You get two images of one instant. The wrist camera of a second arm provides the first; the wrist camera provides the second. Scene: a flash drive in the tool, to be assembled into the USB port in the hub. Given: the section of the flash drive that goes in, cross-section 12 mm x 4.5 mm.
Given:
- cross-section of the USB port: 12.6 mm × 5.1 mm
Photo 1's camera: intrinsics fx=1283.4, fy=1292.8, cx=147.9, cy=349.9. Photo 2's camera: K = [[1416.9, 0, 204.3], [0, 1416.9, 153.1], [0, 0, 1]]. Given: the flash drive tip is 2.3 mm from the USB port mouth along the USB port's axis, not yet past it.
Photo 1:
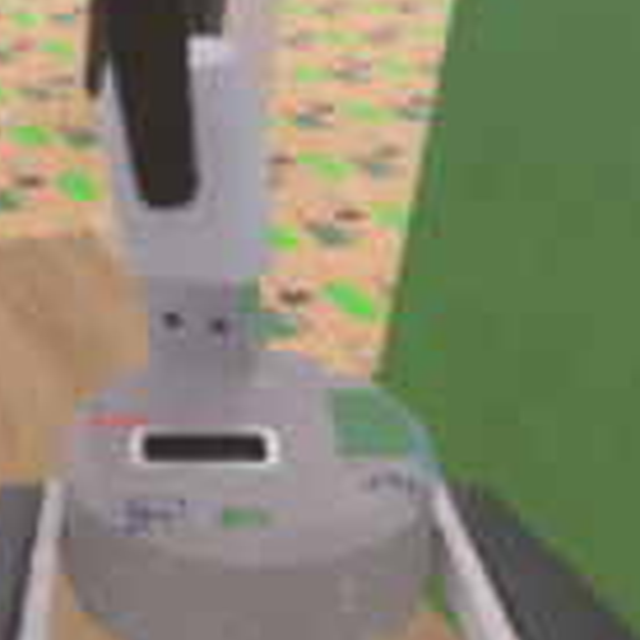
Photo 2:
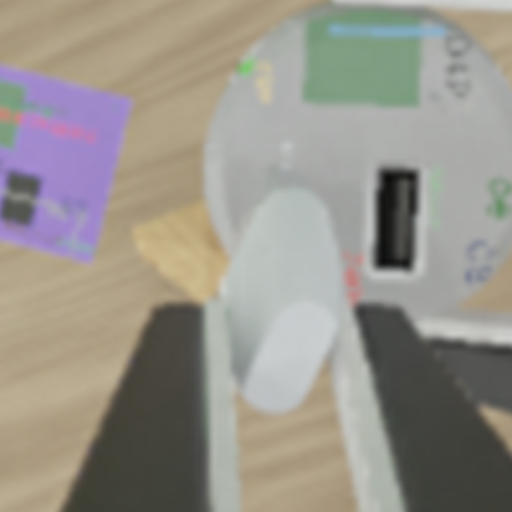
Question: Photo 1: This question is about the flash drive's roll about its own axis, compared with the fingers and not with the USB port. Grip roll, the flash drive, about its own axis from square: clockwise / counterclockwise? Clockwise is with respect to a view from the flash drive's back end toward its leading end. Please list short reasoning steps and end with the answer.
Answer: Across its leading end, its midline runs from x=157, y=346 to x=260, y=361
Square in the fingers, that would run from x=153, y=359 to x=263, y=348
So it's rolled about 22° clockwise
=> clockwise
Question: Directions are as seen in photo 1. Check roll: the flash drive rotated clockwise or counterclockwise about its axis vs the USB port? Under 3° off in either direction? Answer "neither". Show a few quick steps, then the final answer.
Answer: Across its leading end, its midline runs from x=157, y=346 to x=260, y=361
Matched to the USB port, that would run from x=153, y=359 to x=263, y=348
So it's rolled about 22° clockwise
=> clockwise
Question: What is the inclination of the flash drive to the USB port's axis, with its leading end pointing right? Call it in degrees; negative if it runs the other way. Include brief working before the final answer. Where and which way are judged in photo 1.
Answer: Leading end at x=207, y=354
10 mm back along its center line: x=198, y=277
If it were straight, that would be at x=210, y=270
The difference has a component of 11.1 px left
At about 9.57 px/mm, that's 11.1 / 9.57 = 1.2 mm
Its back end leans asin(1.2 / 10) = 7° that way, so its leading end points right
=> 7
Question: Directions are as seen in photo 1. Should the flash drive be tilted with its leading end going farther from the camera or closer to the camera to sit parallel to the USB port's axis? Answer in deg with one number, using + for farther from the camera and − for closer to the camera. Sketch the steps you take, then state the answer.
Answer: Leading end at x=207, y=354
10 mm back along its center line: x=198, y=277
If it were straight, that would be at x=210, y=270
The difference has a component of 5.6 px closer to the camera
At about 4.18 px/mm, that's 5.6 / 4.18 = 1.3 mm
Its back end leans asin(1.3 / 10) = 7° that way, so its leading end points farther from the camera
=> -7
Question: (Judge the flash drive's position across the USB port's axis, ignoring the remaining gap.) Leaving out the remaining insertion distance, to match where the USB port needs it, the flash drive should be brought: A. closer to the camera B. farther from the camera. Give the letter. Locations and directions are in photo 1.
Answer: A
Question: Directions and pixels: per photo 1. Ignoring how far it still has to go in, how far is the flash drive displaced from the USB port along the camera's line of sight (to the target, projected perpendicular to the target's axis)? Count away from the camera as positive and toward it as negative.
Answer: +14.9 mm
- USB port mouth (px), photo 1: x=204, y=447
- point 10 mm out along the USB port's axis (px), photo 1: x=206, y=359
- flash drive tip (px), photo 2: x=267, y=211
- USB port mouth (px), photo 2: x=395, y=220
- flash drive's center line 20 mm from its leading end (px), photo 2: x=278, y=287
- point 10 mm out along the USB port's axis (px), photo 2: x=397, y=244
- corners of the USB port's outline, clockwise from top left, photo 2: x=376, y=166, x=421, y=168, x=415, y=273, x=371, y=270
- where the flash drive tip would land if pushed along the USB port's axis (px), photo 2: x=268, y=206
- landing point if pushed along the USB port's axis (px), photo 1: x=207, y=372
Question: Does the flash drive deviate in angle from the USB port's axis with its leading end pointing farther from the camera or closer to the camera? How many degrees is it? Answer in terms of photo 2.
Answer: 7° closer
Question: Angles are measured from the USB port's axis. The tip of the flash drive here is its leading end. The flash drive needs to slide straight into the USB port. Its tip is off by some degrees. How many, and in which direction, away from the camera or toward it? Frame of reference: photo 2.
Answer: 7 degrees, toward the camera.
